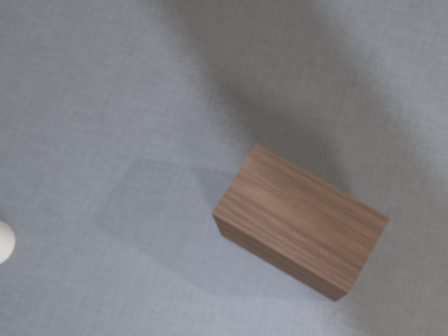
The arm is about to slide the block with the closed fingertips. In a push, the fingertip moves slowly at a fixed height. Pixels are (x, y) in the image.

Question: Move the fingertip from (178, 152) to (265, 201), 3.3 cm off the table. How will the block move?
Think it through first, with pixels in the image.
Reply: In the image, it goes mostly right.
The center of mass is at (297, 227). Projected to the push's height, it's at (299, 221).
The push's line passes through the center of mass.
Pushing right, through the center of mass, slides it with almost no turn.
Answer: It slides along with almost no turn.
